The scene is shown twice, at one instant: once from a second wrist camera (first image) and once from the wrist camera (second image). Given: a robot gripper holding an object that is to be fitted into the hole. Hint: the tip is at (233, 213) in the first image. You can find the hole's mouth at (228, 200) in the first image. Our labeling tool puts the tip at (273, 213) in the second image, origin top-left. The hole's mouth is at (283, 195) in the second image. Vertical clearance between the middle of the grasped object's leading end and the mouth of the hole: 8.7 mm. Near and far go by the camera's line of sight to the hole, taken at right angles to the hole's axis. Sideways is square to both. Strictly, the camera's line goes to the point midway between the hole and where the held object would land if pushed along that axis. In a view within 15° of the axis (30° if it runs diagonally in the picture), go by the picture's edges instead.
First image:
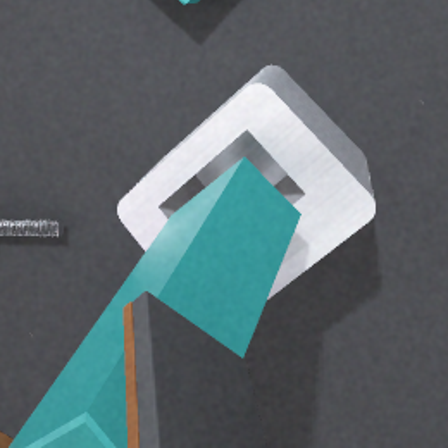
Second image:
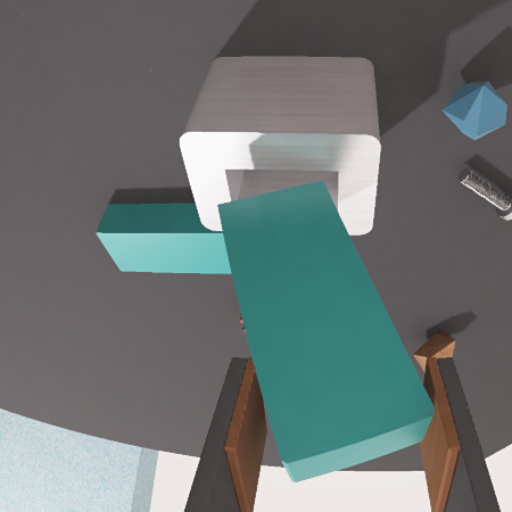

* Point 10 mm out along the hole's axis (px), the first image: (222, 214)
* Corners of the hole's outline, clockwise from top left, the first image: (157, 206), (247, 129), (306, 194), (210, 271)
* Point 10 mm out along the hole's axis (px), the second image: (279, 220)
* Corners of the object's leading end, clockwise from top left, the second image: (219, 204), (319, 181), (322, 221), (230, 243)
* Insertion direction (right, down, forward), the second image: [0.01, -0.69, 0.73]
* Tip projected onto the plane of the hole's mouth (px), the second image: (276, 191)
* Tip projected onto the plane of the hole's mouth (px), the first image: (238, 201)
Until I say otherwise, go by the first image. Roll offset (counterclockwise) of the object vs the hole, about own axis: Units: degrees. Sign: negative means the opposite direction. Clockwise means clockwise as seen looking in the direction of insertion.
1
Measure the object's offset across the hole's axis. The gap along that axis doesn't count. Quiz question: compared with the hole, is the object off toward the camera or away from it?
Toward it
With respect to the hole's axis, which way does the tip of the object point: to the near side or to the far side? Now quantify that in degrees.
Near side, 20°
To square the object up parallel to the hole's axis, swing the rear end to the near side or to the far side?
Near side
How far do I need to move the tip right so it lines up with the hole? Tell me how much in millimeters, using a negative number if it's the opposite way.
-2.2
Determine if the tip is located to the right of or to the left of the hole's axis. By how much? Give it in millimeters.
Right, 2.2 mm
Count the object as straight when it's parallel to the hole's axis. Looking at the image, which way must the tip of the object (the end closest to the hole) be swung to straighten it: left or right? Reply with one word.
left
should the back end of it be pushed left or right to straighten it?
right
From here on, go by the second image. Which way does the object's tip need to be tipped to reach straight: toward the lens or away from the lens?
Toward the lens, by 8°.
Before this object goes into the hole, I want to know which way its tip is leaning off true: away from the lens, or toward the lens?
Away from the lens
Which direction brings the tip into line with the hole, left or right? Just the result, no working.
Right
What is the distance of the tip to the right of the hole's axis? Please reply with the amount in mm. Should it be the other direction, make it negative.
-2.1
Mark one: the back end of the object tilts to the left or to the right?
right
